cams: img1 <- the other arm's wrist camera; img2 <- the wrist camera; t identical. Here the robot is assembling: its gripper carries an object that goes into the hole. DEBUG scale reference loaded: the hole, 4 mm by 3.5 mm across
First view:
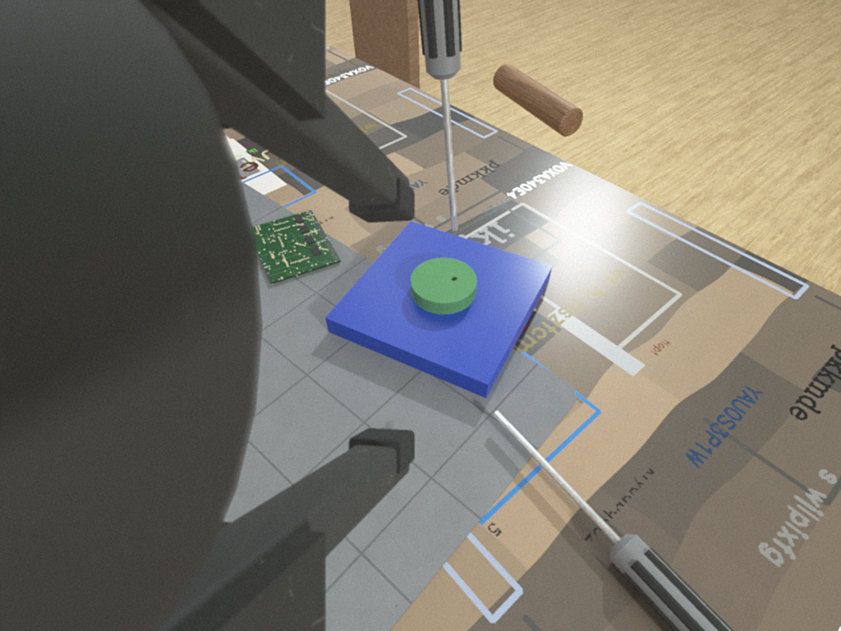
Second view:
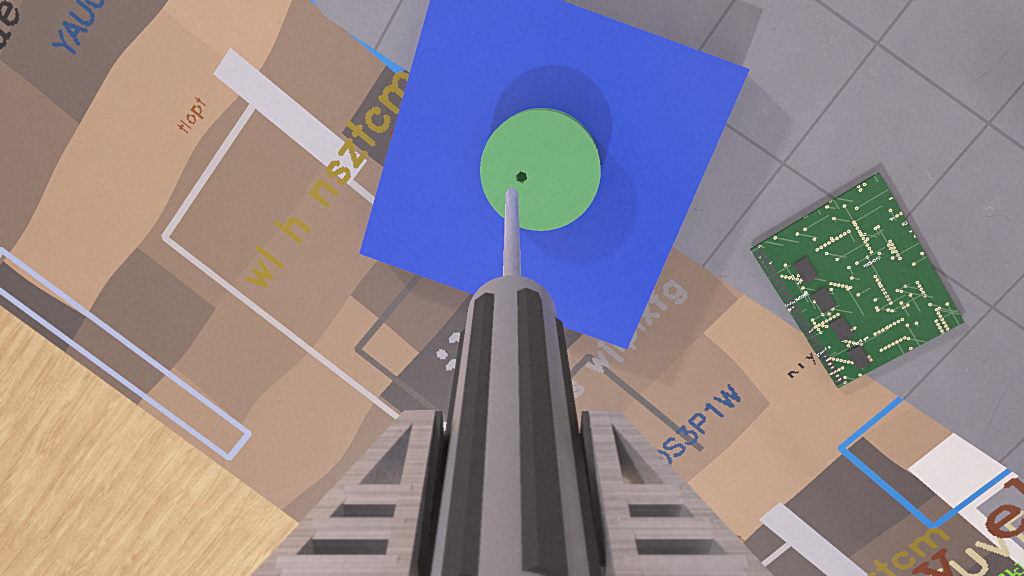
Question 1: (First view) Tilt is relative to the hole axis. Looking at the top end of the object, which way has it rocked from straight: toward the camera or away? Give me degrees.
Away from the camera, 4°
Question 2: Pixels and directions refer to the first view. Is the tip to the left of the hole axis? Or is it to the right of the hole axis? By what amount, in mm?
0.7 mm left
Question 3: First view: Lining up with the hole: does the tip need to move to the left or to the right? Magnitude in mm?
0.7 mm right
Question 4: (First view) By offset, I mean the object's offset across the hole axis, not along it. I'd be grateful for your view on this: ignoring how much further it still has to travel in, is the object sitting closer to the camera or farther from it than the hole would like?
closer
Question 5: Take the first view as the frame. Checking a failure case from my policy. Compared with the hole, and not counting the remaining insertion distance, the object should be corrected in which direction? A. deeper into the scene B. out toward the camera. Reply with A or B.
A
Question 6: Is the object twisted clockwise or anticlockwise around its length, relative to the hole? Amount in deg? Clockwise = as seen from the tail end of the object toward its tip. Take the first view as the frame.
19° anticlockwise
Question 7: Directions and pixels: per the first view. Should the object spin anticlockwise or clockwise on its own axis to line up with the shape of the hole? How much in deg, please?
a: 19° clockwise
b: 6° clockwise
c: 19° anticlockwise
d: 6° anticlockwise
a
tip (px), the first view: [454, 229]
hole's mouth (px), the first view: [453, 278]
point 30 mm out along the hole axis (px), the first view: [455, 240]
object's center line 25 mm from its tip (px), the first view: [451, 189]
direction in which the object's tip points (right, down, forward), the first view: [0.10, 0.72, 0.69]
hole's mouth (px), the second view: [521, 177]
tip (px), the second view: [512, 193]
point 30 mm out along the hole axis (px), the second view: [513, 193]
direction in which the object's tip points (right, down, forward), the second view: [0.00, -0.38, 0.92]
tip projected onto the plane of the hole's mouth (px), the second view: [523, 171]
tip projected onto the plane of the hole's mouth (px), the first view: [452, 280]
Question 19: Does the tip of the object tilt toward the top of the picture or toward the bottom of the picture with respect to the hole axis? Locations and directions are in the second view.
up
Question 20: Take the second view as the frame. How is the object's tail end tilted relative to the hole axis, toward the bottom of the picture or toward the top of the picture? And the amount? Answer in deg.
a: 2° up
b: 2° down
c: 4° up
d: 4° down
d
